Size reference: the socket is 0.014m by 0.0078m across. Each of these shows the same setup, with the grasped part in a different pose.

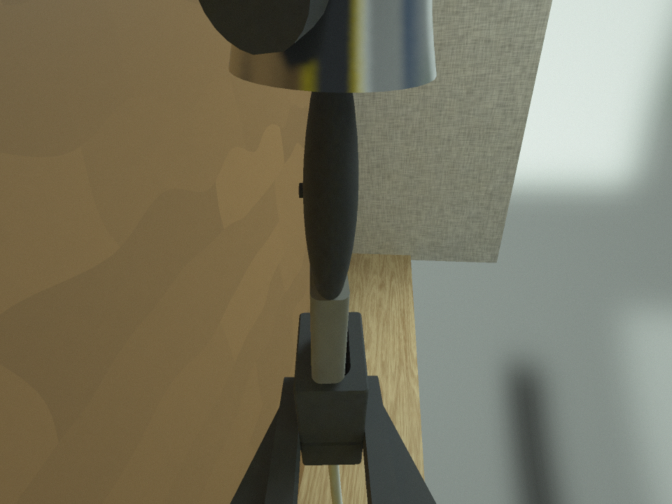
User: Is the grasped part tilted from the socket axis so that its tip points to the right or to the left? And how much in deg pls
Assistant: 1.5° left

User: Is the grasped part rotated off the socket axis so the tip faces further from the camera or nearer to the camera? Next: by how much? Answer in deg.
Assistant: 2.0° nearer
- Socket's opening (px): x=330, y=347

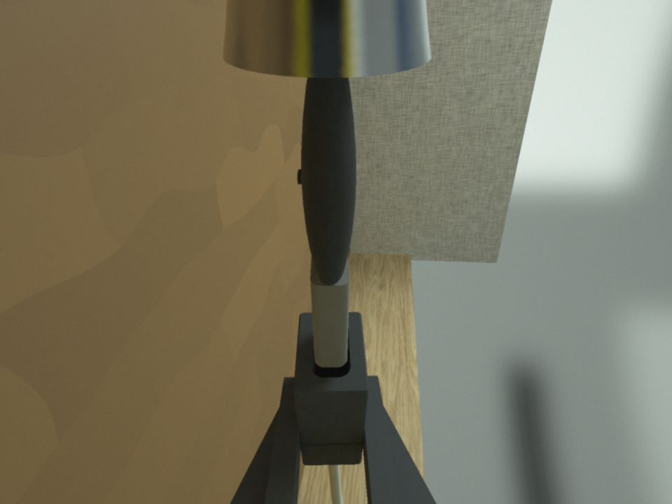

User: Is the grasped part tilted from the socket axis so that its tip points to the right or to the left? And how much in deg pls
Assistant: 0.0°

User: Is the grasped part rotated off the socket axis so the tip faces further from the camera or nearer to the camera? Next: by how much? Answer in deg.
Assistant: 0.0°
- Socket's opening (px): x=330, y=347

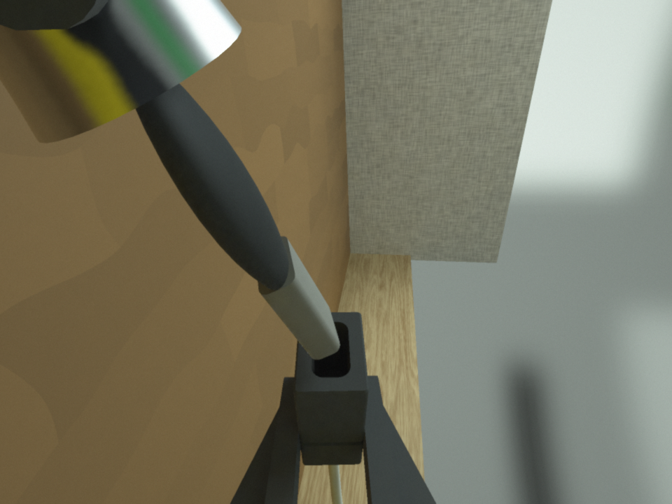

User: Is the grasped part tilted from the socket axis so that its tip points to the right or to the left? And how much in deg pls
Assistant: 19.9° right

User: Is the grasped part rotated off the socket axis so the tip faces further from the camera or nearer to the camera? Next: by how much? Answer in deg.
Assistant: 6.3° further
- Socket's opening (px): x=330, y=347

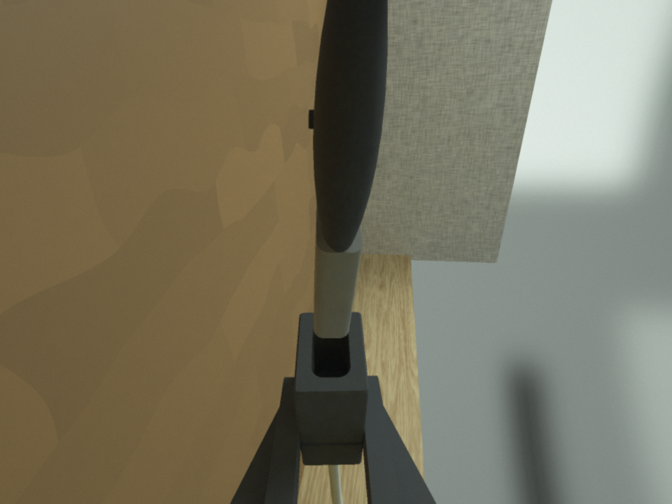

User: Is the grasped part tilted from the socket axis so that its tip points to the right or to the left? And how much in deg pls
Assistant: 3.3° left

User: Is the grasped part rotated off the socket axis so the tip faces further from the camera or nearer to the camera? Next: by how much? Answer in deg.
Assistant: 7.1° further
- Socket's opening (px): x=330, y=347

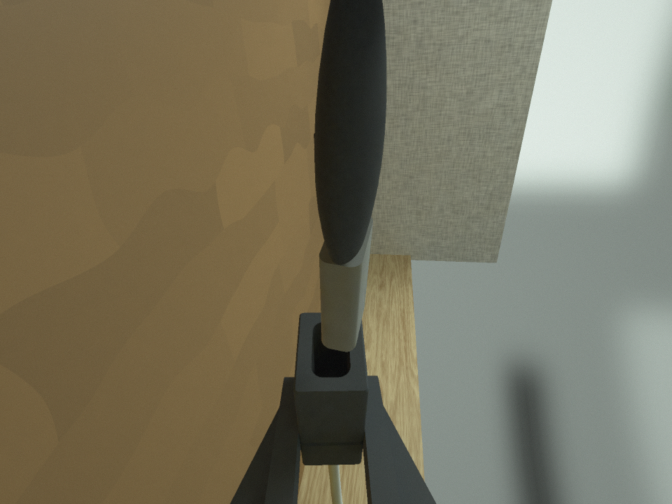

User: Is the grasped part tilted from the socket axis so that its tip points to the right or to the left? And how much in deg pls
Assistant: 0.4° left

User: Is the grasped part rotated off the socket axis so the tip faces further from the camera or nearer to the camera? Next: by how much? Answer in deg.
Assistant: 4.9° further
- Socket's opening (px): x=330, y=347
